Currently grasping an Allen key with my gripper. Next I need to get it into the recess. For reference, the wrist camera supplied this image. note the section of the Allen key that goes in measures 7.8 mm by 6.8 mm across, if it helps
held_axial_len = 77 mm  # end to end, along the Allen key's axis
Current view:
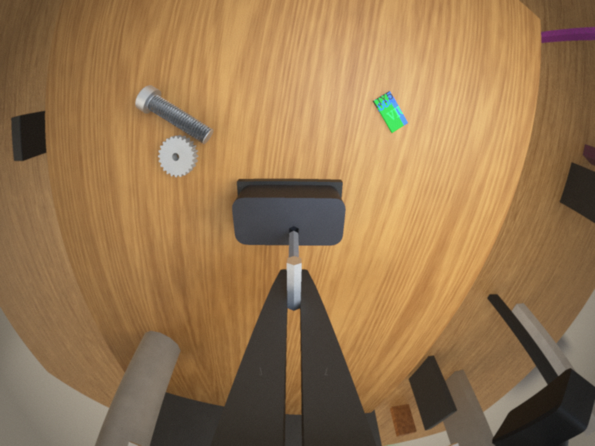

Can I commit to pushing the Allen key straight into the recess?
Yes. It's lined up and straight, so slide it straight in.

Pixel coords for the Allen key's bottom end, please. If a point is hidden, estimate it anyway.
(293, 235)

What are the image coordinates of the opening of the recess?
(293, 231)

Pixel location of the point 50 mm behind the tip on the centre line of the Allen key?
(293, 274)

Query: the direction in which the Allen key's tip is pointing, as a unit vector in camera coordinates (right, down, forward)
[-0.01, -0.43, 0.90]

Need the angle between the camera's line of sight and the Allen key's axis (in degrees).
28.1°

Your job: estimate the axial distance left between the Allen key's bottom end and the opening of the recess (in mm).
6.2 mm

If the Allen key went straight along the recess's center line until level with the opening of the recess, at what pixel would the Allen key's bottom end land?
(293, 231)

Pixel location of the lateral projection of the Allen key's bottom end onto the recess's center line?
(293, 235)
